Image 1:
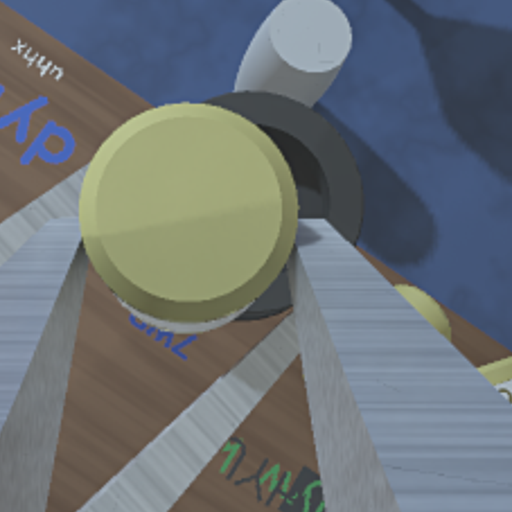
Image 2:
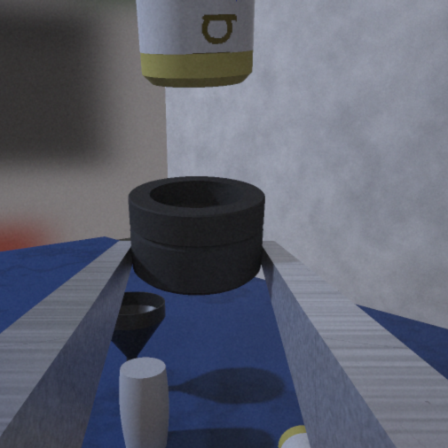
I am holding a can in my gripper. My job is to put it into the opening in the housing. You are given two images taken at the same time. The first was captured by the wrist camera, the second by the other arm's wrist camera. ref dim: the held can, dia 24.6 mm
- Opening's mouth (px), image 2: [196, 193]
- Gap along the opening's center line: 31.6 mm
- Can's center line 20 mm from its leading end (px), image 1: [187, 234]
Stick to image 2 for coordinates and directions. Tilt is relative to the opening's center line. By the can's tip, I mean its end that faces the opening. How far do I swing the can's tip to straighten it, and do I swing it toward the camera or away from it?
3°, toward the camera
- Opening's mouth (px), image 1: [252, 200]
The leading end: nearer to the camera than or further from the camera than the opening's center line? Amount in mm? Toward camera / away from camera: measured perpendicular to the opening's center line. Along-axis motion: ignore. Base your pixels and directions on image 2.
19.0 mm nearer
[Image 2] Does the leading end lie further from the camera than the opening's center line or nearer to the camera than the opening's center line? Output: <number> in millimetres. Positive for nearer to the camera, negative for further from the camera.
19.0
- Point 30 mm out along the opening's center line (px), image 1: [276, 166]
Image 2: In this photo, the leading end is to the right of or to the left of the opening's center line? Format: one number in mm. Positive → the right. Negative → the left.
0.2
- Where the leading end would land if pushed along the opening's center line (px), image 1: [175, 274]
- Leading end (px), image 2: [197, 81]
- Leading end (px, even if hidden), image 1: [186, 251]
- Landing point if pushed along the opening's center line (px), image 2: [197, 214]
